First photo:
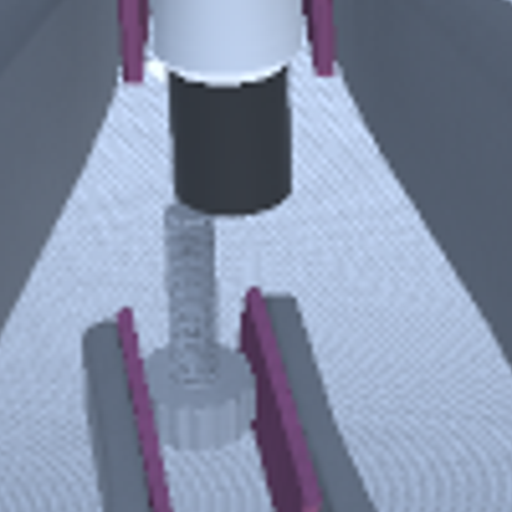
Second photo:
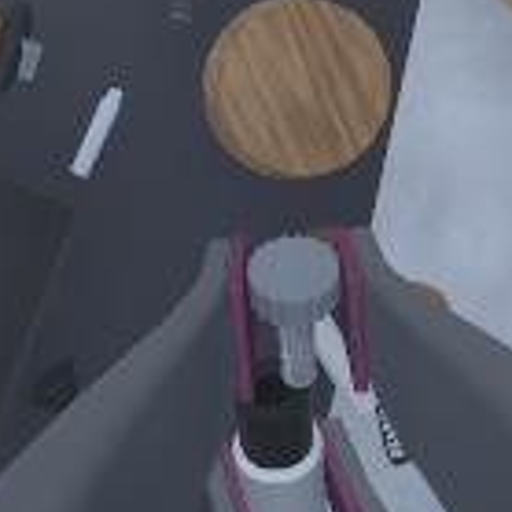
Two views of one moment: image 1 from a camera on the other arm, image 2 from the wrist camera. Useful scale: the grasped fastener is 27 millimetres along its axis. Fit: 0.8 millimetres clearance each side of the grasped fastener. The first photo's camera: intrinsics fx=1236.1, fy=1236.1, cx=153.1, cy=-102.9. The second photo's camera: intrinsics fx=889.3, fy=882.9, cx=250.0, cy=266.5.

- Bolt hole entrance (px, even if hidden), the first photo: [233, 189]
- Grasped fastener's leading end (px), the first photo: [189, 209]
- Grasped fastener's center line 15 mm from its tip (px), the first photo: [193, 325]
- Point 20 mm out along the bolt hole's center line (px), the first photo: [239, 339]
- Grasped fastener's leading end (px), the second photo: [299, 374]
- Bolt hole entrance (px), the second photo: [269, 386]
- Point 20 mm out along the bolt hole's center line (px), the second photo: [259, 308]
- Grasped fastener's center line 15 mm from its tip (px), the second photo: [296, 318]
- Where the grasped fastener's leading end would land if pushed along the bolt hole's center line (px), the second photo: [299, 381]
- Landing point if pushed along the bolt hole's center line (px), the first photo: [188, 193]
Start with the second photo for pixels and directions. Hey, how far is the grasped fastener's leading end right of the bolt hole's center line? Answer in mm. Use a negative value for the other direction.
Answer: +5.3
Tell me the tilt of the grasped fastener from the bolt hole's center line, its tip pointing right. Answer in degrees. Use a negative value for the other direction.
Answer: -1
